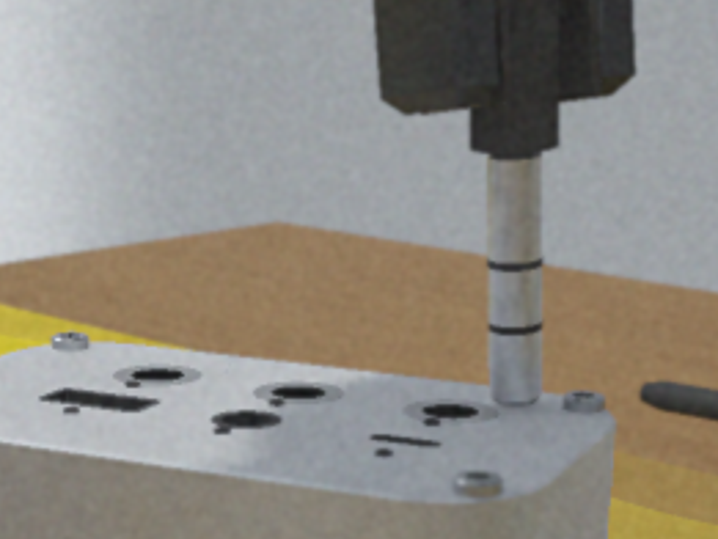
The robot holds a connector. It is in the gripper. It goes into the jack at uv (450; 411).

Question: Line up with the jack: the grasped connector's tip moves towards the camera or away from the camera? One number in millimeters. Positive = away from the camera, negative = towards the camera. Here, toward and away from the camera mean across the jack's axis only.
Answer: -4.5
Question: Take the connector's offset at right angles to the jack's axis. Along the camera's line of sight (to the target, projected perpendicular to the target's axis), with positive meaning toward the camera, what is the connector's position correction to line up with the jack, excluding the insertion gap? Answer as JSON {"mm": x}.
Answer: {"mm": 4.5}
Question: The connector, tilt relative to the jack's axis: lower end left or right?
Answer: right
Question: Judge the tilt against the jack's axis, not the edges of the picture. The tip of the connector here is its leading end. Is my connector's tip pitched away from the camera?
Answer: Yes.
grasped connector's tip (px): [515, 401]
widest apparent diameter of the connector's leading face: 37 px
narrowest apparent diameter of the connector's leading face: 11 px
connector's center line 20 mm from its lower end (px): [514, 235]
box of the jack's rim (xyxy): [421, 404, 479, 419]
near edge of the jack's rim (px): [449, 419]
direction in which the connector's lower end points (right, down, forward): [0.05, 0.91, 0.40]
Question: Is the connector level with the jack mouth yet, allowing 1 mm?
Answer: yes
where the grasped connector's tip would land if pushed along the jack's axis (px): [515, 404]
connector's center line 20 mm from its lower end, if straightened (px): [524, 233]
